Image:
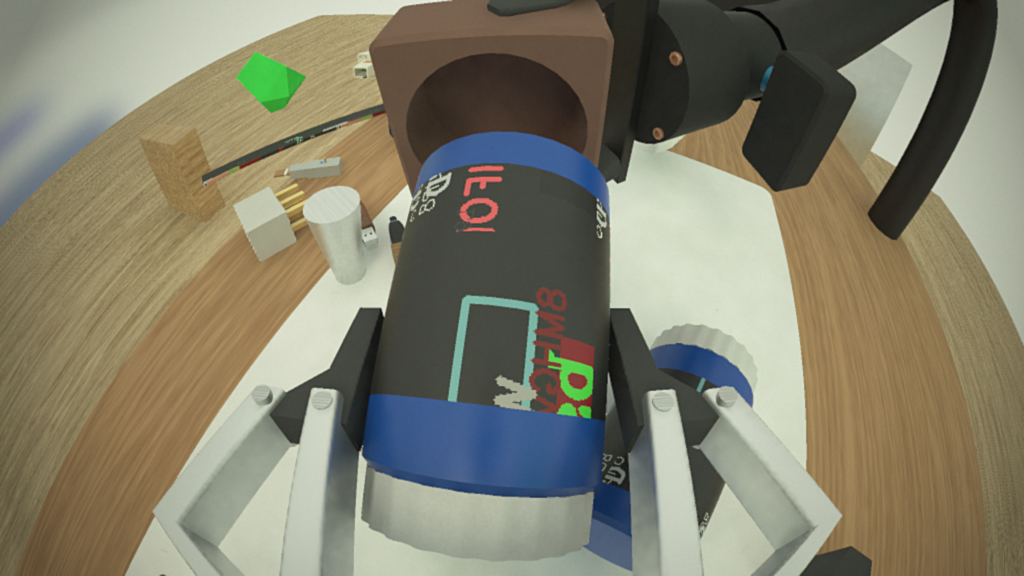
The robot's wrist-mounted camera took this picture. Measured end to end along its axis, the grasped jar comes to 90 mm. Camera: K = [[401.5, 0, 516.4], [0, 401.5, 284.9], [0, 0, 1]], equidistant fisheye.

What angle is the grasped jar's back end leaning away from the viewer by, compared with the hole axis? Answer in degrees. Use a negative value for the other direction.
10.5
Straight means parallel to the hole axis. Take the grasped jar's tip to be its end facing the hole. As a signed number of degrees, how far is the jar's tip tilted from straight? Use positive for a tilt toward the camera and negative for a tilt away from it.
+10.5°
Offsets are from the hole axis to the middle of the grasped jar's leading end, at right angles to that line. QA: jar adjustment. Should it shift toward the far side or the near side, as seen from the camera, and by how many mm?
Near side, 4.8 mm
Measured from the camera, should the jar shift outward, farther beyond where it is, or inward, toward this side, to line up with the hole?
Inward
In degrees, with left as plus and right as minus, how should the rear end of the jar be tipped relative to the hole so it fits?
-2.8°
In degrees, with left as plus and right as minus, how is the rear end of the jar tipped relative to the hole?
+2.8°
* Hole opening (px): (495, 135)
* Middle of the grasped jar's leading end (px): (513, 192)
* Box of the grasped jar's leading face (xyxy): [427, 131, 601, 236]
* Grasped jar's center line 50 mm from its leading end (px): (492, 364)
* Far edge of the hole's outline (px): (491, 198)
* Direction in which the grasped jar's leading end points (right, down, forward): [0.10, -0.92, 0.38]
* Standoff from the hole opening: 21.0 mm
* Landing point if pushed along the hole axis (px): (516, 148)
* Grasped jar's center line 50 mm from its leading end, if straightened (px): (505, 354)
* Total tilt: 10.9°
